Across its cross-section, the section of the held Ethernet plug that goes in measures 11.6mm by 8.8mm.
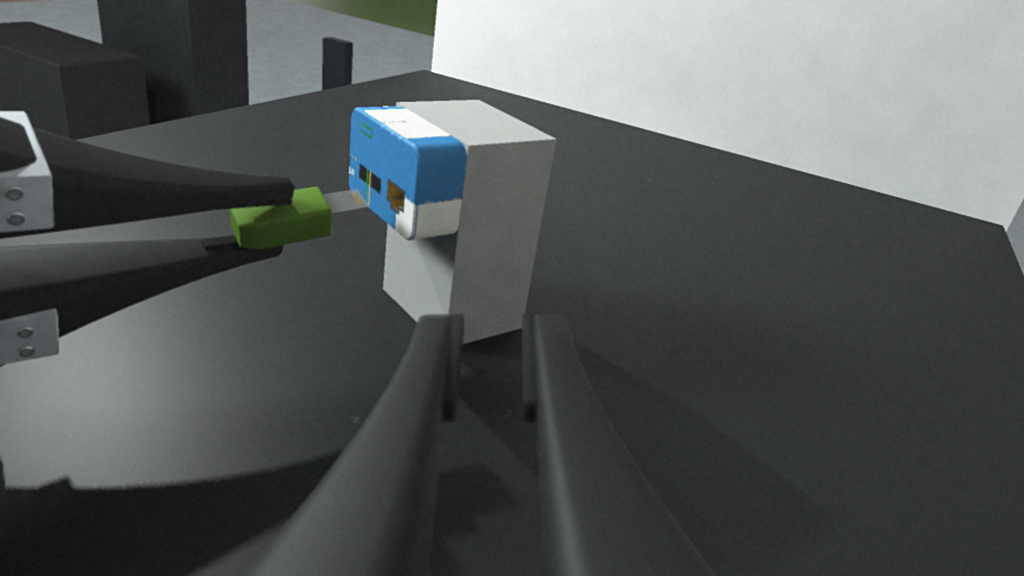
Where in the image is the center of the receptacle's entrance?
[395, 195]

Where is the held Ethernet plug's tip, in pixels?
[363, 204]

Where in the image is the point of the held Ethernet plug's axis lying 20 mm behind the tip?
[311, 213]

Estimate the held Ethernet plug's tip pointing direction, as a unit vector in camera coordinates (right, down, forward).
[0.85, -0.22, 0.47]

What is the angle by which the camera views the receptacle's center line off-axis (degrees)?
63

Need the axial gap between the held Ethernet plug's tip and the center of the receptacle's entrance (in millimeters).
12.5

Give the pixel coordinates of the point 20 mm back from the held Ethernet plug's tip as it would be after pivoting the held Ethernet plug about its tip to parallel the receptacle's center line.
[313, 210]

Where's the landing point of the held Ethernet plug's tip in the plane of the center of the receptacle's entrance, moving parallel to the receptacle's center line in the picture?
[392, 200]

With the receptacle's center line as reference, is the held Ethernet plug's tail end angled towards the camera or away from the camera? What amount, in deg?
7° away

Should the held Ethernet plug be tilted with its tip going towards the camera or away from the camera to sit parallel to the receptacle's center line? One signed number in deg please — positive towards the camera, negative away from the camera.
-7

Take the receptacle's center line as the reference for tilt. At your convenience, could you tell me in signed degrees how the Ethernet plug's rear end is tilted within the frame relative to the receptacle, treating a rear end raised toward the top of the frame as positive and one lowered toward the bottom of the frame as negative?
-3°

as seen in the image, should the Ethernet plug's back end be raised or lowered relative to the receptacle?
it should be raised.

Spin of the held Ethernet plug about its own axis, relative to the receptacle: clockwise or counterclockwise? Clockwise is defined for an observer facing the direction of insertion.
clockwise

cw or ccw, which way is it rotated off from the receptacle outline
cw

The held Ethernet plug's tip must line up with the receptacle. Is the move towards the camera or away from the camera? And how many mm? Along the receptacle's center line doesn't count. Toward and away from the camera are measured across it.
3.7 mm towards

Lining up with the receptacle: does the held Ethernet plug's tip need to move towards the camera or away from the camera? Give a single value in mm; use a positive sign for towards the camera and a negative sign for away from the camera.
3.7
